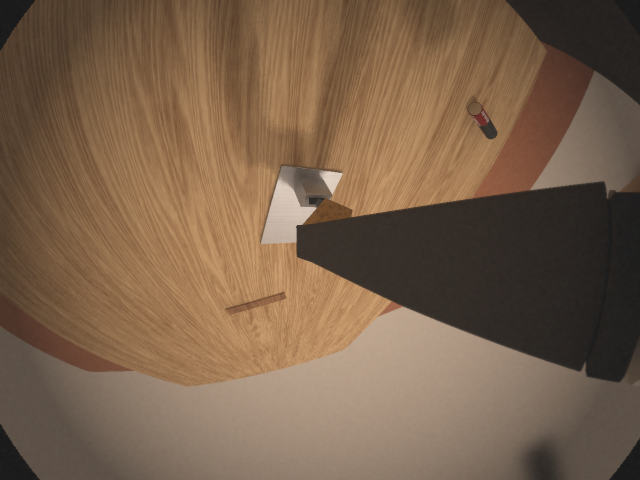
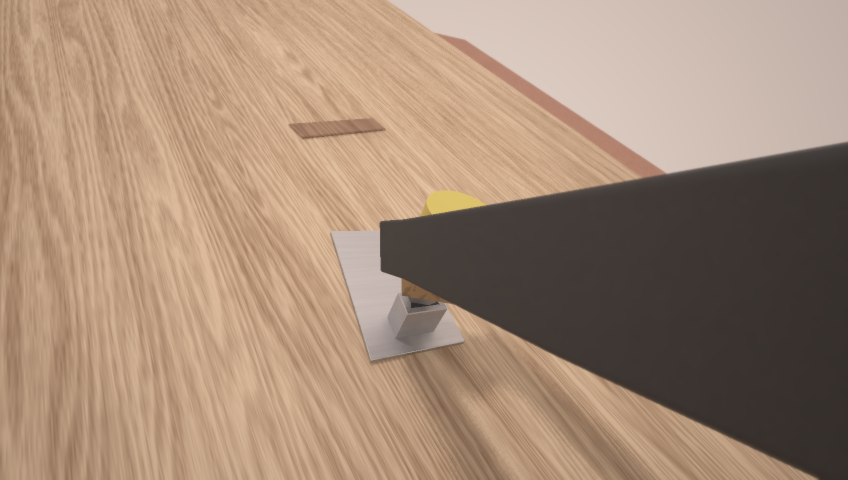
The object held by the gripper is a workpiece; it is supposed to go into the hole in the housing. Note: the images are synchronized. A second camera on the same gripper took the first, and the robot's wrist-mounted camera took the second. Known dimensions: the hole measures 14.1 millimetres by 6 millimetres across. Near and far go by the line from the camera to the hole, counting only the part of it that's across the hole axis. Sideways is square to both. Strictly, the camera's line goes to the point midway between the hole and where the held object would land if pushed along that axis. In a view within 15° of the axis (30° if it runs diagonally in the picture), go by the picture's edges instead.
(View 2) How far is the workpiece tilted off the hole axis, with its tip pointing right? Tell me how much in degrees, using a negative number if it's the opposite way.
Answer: 0.0
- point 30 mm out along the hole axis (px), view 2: [449, 251]
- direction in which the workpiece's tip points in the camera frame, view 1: [-0.35, -0.75, 0.57]
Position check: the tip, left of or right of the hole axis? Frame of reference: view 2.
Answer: left
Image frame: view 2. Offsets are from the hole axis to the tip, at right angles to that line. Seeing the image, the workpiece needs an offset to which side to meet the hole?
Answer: The right
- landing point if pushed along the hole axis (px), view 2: [418, 301]
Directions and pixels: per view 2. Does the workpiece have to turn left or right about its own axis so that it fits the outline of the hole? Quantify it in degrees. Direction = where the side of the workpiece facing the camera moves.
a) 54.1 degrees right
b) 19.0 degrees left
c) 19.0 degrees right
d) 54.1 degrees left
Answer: c
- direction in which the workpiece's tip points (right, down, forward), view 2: [-0.33, 0.72, 0.62]
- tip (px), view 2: [419, 300]
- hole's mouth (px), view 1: [317, 201]
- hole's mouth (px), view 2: [423, 300]
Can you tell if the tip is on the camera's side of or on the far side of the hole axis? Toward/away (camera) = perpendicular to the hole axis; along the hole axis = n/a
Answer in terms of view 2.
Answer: camera's side
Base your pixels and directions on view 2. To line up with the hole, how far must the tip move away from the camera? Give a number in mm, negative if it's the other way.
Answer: +1.7
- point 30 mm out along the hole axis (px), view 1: [334, 235]
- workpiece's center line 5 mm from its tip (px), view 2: [423, 293]
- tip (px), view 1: [320, 201]
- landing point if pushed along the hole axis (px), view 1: [320, 201]
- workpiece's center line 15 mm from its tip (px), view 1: [328, 217]
